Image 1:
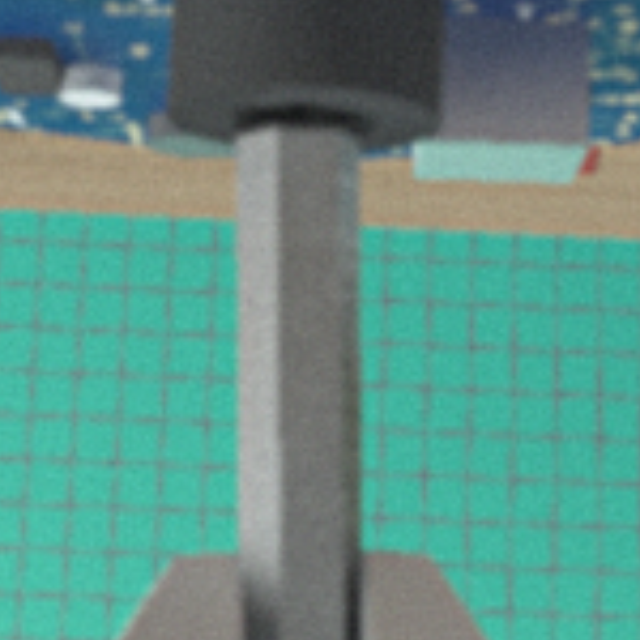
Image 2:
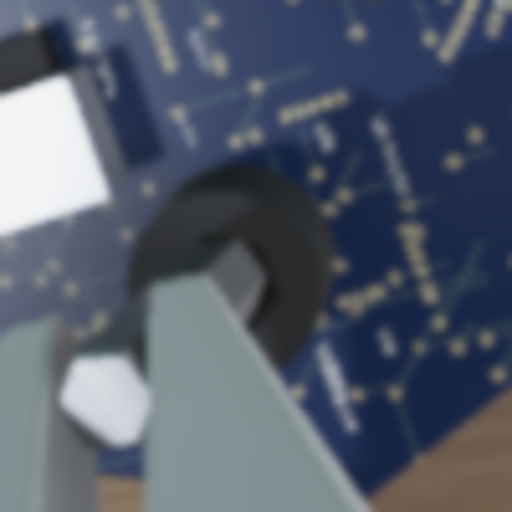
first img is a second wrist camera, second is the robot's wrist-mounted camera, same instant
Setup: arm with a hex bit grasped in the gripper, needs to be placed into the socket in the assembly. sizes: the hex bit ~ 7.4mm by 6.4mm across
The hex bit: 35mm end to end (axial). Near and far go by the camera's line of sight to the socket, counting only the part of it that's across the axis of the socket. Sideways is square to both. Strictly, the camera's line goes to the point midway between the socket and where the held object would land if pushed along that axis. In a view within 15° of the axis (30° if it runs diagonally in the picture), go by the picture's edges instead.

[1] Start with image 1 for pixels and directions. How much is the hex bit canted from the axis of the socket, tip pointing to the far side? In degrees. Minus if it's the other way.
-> -4
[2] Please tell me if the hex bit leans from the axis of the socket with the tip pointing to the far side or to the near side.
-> Near side
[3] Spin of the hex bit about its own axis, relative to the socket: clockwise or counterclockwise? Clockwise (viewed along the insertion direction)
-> Counterclockwise
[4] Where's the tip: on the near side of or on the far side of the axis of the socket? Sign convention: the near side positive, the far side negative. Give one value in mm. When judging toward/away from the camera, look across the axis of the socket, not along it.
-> -0.9
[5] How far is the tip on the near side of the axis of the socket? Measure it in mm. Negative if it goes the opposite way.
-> -0.9
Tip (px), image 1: (298, 132)
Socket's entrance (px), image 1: (304, 122)
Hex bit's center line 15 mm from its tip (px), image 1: (300, 383)
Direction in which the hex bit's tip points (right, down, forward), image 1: [-0.01, -0.99, 0.14]
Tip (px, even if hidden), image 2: (223, 278)
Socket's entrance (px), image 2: (223, 288)
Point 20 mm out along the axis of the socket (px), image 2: (180, 366)
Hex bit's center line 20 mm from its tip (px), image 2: (162, 342)
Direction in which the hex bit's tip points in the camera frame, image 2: [0.27, -0.10, 0.96]
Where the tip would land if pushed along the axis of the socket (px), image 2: (224, 277)
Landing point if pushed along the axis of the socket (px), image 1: (298, 125)
